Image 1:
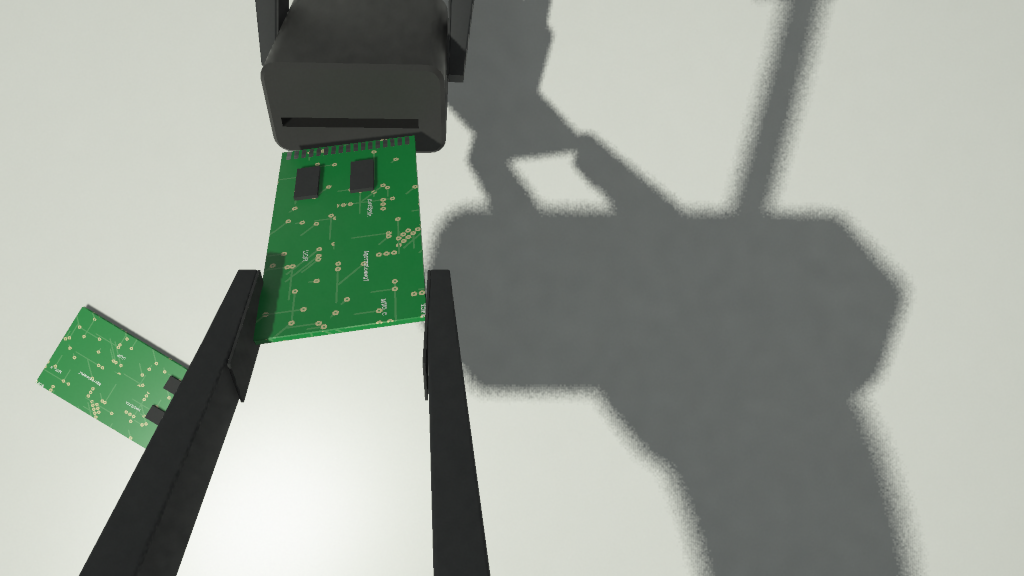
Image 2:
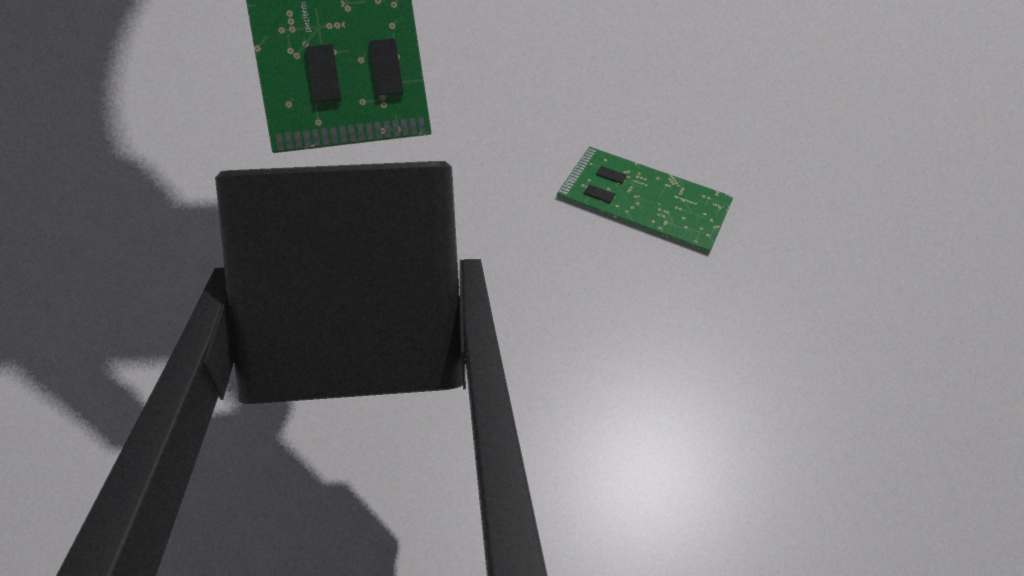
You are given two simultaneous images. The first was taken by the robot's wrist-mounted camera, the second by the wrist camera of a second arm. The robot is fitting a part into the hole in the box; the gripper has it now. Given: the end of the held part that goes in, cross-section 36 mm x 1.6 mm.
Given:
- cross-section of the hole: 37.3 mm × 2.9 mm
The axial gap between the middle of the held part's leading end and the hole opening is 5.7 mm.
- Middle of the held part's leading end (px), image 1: (349, 145)
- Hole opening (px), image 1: (350, 122)
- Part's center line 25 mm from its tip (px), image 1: (346, 203)
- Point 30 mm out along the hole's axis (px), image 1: (336, 186)
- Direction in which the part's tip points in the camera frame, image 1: [-0.13, -0.72, 0.68]
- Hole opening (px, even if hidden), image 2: (352, 168)
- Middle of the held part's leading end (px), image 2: (353, 143)
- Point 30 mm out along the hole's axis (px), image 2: (342, 29)
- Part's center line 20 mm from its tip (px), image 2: (339, 54)
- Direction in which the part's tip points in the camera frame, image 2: [0.14, 0.99, 0.09]
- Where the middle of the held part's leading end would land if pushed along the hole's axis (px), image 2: (355, 168)
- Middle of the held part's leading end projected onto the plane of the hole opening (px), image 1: (351, 134)
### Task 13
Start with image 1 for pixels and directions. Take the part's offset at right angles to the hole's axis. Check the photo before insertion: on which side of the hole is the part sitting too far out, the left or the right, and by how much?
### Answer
The right, 1.0 mm
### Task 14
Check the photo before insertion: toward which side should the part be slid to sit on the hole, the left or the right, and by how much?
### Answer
The left, 1.0 mm
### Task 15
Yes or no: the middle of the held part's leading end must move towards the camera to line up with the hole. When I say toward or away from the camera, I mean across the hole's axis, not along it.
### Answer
Yes
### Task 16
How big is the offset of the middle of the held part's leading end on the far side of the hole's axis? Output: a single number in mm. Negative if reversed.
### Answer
3.6
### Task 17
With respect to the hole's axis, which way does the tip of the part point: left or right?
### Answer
Left
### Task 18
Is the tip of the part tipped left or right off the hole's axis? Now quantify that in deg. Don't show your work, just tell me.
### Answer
5.6° left
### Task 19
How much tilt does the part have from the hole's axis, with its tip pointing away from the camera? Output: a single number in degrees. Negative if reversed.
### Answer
-1.0
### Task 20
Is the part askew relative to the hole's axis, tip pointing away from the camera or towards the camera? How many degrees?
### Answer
1.0° towards
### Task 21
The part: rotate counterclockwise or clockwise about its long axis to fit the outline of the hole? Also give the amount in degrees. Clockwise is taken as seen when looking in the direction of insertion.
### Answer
6.2° clockwise
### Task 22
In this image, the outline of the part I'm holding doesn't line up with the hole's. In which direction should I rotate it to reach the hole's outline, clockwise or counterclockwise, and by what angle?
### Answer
Clockwise, 6.2°.
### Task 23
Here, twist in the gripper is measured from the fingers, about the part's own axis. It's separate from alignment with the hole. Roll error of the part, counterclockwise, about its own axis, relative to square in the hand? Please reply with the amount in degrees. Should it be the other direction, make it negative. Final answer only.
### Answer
6.1
